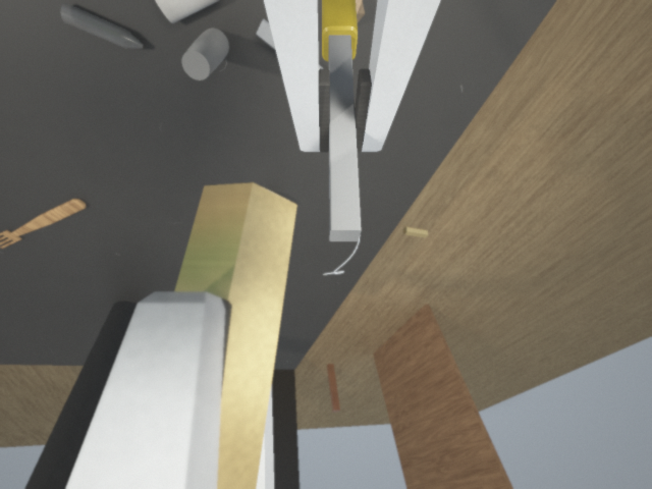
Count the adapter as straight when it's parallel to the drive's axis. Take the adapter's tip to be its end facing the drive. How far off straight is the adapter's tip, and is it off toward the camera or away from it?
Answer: 1.6°, toward the camera

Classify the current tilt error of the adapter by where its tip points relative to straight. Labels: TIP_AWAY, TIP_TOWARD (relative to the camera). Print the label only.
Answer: TIP_TOWARD

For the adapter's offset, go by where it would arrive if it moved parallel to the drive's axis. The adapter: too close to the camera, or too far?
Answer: Too close

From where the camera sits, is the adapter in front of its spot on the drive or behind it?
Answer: in front

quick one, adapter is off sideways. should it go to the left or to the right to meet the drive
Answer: to the right

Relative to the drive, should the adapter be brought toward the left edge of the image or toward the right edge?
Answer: It should be brought toward the right edge.

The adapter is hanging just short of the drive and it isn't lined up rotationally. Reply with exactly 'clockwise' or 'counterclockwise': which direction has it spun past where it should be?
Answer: counterclockwise

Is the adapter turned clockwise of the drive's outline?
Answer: No.

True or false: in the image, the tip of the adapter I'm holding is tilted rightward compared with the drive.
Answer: True

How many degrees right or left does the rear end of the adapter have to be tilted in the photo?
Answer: 5.3° right.
